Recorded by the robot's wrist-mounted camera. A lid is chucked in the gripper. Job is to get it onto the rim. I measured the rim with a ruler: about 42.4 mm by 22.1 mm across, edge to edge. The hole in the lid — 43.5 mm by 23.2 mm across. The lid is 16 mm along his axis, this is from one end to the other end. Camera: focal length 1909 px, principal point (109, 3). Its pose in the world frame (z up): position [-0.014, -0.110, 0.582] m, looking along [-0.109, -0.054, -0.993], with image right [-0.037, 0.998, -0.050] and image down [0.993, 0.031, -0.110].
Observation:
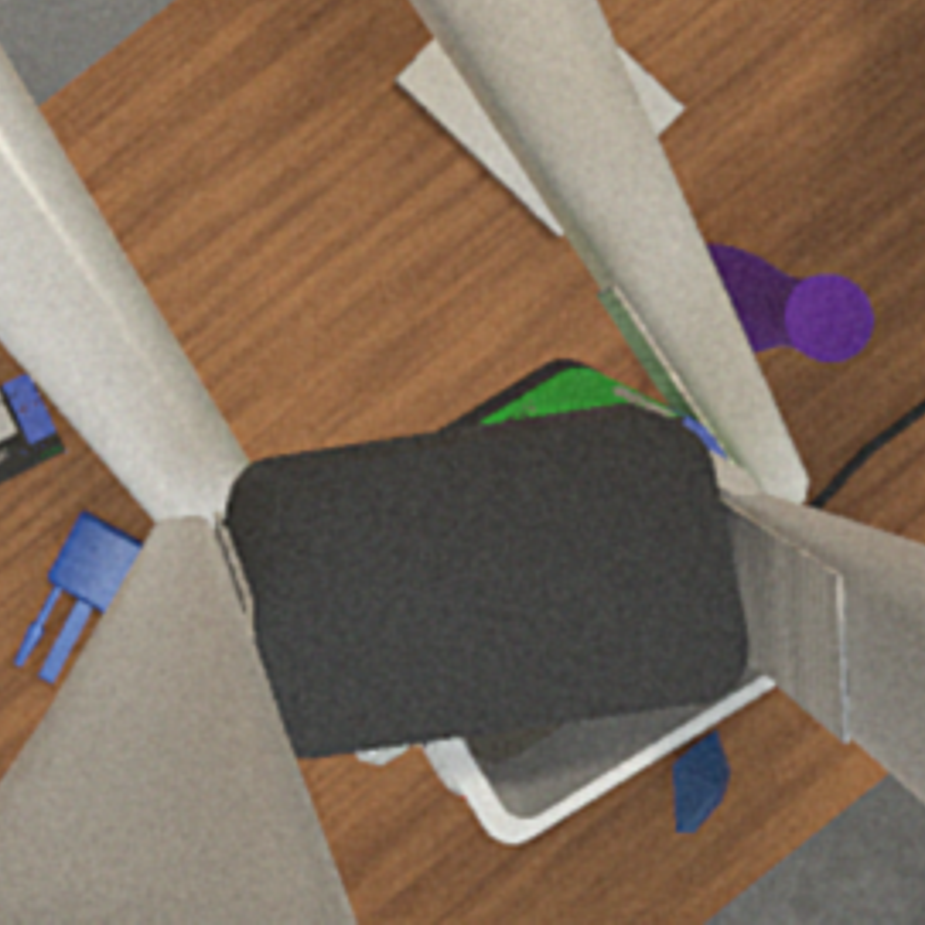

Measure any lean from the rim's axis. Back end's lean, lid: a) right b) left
b
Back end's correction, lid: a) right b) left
a
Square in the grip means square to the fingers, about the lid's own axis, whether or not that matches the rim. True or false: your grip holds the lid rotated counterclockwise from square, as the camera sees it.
True
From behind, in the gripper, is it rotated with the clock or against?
against
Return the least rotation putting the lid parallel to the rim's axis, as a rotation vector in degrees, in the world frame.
[-3, 3, 0]
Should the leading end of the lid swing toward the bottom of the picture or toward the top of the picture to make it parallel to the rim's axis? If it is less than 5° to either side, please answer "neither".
neither
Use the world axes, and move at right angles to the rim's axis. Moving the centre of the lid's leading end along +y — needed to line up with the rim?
yes
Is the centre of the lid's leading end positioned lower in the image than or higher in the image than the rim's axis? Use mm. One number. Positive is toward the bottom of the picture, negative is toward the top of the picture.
-9.8
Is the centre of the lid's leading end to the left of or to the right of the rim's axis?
left
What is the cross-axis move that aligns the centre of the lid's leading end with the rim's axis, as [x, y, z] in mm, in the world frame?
[9.2, 16.4, -0.7]
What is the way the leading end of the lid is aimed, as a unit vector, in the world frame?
[0.02, 0.04, -1.00]
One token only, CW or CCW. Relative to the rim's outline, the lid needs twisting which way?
CCW
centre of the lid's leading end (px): (465, 559)
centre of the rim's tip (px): (619, 651)
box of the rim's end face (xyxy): [387, 450, 852, 855]
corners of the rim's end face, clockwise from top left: (387, 666), (734, 450), (852, 636), (502, 855)
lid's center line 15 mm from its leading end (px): (480, 585)
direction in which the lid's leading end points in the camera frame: [0.09, 0.13, 0.99]
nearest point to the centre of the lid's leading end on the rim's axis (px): (626, 659)
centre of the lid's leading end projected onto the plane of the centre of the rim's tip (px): (460, 553)
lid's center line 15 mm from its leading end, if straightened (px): (490, 593)
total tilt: 4°
